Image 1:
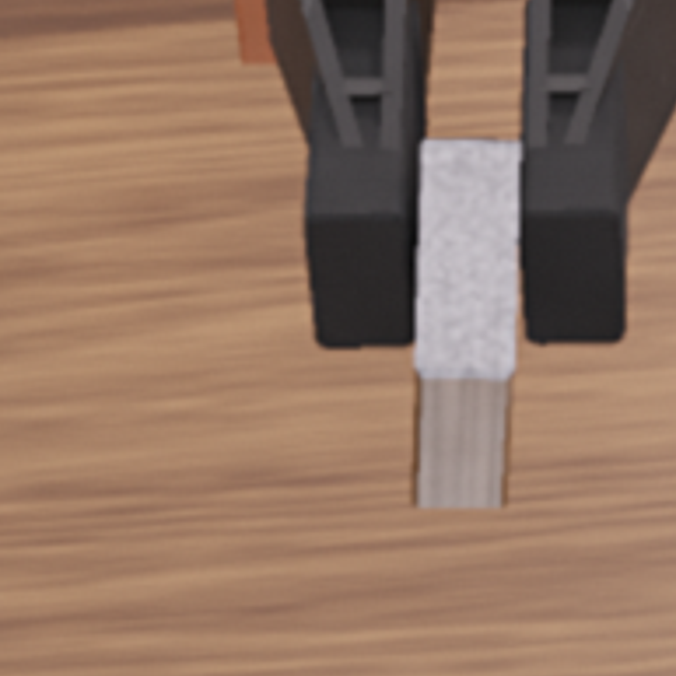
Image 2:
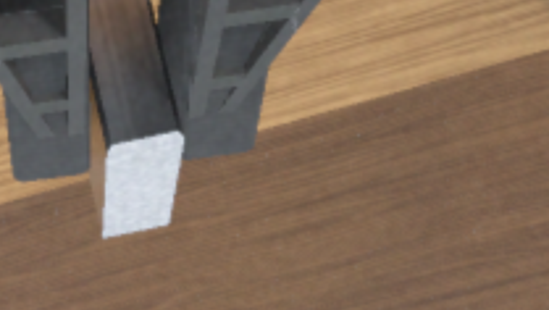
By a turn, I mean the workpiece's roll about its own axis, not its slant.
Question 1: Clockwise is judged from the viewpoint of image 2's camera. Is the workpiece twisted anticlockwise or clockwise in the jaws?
Anticlockwise
